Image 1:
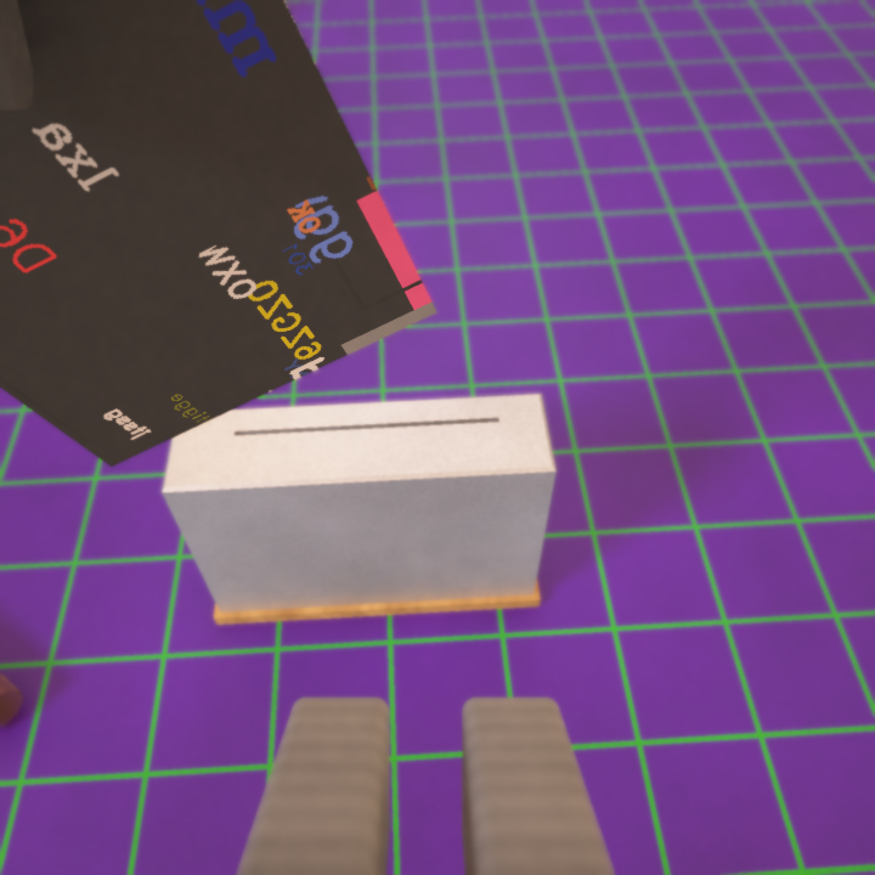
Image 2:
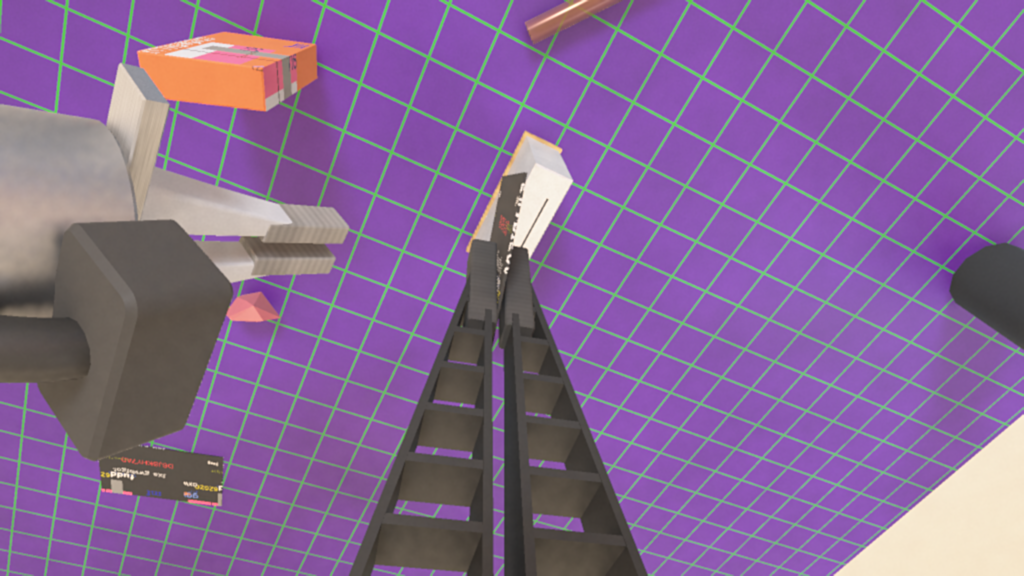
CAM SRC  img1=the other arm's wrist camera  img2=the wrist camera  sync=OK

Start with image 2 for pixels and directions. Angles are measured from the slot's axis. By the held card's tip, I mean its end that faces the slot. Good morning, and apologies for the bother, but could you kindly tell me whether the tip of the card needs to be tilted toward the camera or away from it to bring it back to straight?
Toward
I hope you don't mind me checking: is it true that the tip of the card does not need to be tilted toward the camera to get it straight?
No
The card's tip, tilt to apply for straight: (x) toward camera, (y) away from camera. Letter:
x
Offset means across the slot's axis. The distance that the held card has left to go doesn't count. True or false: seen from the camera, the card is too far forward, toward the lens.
True
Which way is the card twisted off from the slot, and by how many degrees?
Counterclockwise, 14°
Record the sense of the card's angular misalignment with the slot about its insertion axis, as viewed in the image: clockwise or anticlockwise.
anticlockwise
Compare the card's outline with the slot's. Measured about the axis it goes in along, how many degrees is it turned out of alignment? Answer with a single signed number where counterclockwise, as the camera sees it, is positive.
+14 degrees
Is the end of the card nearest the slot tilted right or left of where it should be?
left
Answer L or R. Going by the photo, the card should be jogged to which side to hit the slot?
R
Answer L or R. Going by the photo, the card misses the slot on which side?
L
